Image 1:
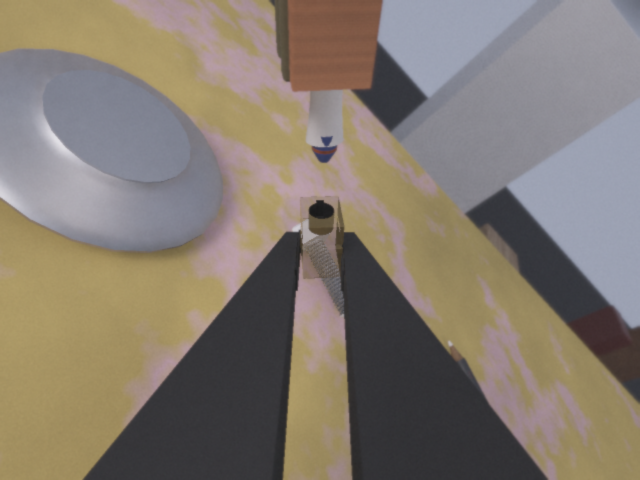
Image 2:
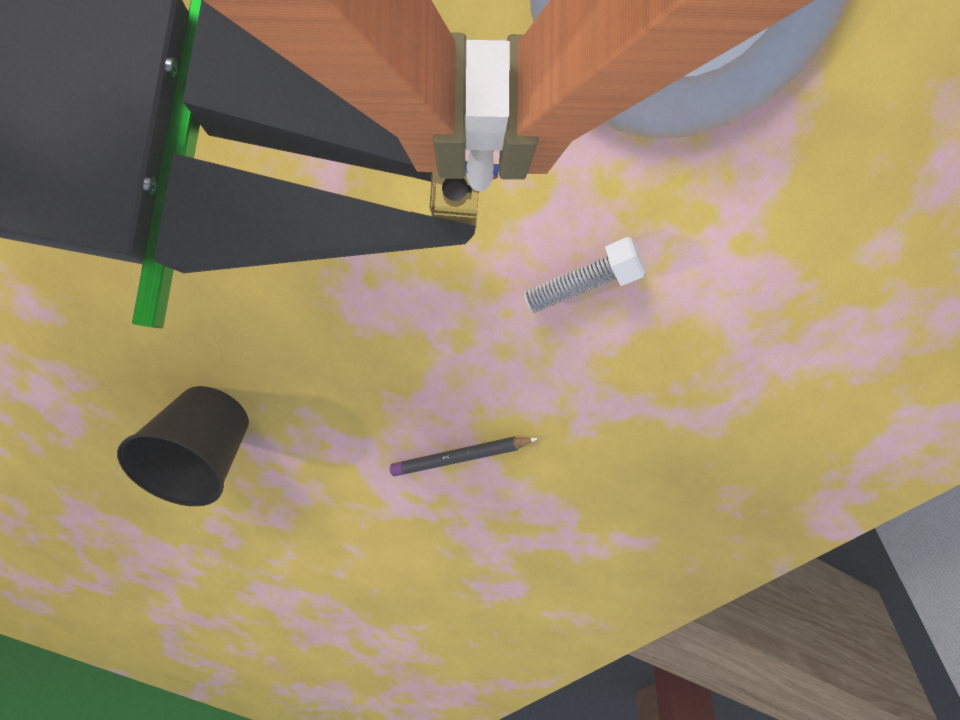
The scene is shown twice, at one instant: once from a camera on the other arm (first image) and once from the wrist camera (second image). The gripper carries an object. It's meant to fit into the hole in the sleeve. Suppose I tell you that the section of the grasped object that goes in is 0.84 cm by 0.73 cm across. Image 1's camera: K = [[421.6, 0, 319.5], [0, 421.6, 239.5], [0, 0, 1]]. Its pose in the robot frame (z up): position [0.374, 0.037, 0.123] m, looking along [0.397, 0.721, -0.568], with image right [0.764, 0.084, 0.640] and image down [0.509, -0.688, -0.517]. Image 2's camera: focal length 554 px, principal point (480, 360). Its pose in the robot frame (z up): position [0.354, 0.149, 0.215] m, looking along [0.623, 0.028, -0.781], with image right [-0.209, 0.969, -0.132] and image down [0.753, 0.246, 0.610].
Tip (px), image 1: (323, 160)
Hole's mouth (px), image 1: (321, 210)
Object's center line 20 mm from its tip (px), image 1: (326, 93)
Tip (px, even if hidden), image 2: (479, 179)
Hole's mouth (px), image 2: (455, 187)
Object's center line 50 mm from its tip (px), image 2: (486, 91)
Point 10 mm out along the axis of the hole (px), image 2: (454, 176)
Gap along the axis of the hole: 13.0 mm
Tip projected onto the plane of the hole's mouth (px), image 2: (478, 193)
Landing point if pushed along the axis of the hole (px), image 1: (322, 195)
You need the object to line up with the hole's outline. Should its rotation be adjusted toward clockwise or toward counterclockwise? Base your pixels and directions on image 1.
It should be adjusted toward clockwise.
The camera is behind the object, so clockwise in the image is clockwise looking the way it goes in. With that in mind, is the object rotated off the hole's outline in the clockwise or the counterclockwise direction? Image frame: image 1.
It's rotated off in the counterclockwise direction.
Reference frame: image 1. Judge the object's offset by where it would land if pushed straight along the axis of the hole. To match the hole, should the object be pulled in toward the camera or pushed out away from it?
Pulled in
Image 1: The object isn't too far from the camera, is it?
Yes, it is.
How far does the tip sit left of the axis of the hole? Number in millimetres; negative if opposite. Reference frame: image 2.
-6.9
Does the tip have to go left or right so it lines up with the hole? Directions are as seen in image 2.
Left
